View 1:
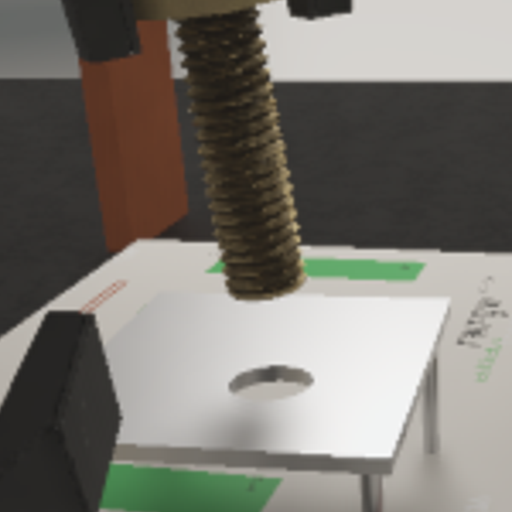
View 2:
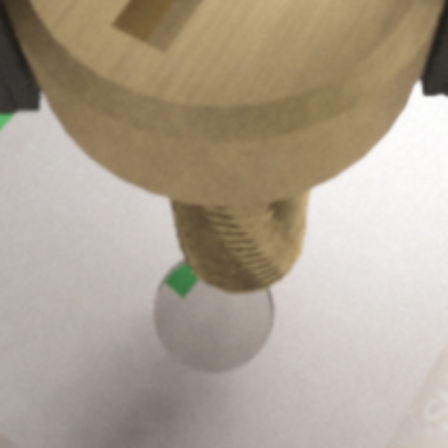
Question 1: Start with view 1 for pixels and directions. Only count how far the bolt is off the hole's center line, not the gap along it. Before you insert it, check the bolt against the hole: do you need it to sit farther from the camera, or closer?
Closer
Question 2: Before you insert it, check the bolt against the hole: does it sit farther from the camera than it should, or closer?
Farther
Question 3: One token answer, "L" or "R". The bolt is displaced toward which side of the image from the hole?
R
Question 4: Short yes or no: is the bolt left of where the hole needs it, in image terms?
No
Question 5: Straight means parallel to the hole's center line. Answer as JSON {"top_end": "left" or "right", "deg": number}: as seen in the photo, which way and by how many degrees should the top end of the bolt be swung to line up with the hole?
{"top_end": "right", "deg": 5}
